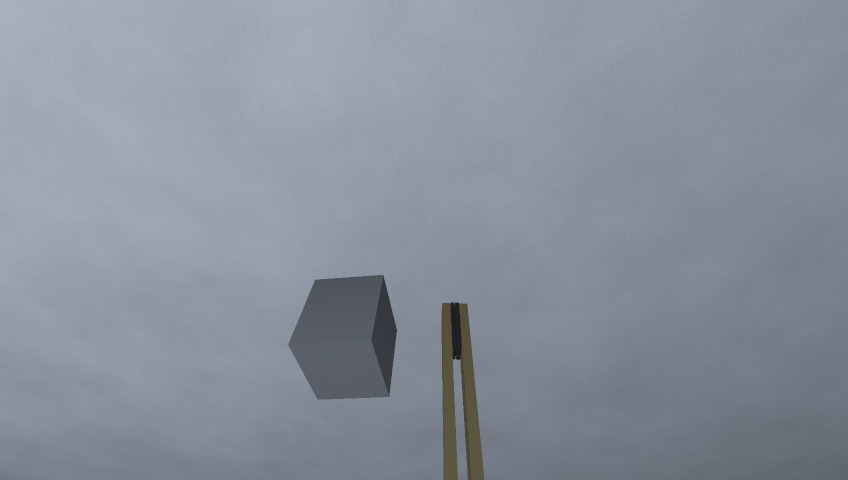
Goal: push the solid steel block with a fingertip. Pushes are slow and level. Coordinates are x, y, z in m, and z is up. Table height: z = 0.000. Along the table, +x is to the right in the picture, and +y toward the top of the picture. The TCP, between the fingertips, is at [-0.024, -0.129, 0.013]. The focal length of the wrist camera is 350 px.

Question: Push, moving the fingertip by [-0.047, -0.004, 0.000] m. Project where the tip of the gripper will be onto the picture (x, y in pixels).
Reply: [347, 314]

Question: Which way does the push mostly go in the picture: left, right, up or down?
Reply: left

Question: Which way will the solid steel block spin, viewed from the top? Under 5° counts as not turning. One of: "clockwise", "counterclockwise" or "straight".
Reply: counterclockwise
